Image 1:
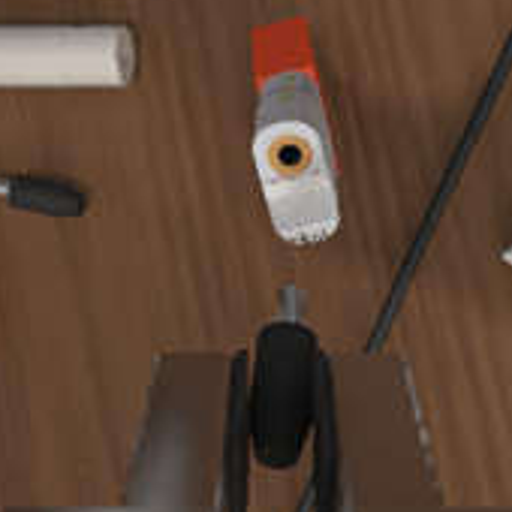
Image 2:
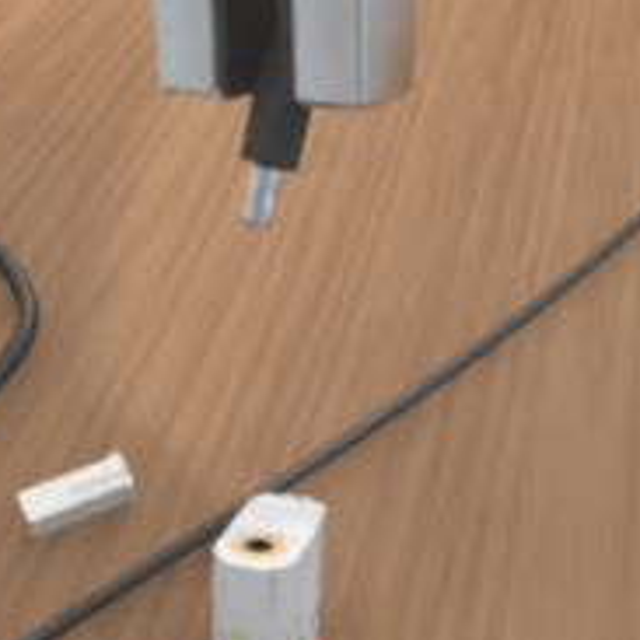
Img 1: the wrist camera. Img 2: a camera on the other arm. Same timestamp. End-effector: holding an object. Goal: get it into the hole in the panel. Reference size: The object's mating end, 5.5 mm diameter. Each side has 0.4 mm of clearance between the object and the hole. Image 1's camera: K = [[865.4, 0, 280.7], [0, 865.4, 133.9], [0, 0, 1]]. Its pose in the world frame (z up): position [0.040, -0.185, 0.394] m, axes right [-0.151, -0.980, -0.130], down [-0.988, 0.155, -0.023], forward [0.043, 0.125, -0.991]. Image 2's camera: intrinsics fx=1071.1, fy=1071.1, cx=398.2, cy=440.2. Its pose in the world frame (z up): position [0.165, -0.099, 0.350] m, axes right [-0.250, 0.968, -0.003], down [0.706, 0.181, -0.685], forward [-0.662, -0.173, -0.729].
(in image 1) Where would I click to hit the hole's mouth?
[289, 155]
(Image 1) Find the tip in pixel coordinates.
[292, 292]
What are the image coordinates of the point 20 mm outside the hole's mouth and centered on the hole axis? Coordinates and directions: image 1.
[288, 192]
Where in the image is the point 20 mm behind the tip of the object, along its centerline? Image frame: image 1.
[283, 385]
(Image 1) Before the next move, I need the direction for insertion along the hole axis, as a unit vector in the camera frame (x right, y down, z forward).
[0.03, -0.41, 0.91]
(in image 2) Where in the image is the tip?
[255, 226]
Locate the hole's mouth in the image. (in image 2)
[259, 545]
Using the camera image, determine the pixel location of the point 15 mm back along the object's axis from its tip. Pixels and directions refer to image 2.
[273, 142]
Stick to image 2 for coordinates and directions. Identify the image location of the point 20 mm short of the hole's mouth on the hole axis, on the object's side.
[262, 454]
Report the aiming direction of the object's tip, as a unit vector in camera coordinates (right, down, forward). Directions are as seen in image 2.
[-0.24, 0.96, 0.16]
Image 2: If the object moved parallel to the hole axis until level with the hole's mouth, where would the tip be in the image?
[244, 549]
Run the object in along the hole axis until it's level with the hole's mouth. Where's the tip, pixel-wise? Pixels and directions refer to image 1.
[296, 144]
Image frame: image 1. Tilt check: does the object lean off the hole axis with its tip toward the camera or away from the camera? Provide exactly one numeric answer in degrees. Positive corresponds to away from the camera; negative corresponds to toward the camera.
-15
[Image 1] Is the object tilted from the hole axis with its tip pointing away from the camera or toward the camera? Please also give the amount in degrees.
15° toward
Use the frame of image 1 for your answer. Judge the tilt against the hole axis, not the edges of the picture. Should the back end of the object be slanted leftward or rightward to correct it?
It should be slanted rightward.
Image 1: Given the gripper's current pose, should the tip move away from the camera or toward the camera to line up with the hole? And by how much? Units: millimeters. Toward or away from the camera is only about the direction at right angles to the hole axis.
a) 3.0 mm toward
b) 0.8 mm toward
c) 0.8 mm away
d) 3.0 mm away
d
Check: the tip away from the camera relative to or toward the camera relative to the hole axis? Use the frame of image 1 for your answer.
Toward
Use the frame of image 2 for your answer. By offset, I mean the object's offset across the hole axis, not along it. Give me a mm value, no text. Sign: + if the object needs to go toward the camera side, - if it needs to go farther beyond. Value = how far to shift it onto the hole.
-1.7
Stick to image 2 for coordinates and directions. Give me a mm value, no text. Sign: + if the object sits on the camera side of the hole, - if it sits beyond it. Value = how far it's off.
1.7
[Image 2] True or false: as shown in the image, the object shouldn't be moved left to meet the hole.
True
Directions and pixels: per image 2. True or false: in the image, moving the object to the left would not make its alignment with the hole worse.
False
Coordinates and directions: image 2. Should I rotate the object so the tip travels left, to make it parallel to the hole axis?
No
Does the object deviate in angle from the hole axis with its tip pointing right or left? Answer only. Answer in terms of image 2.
Left
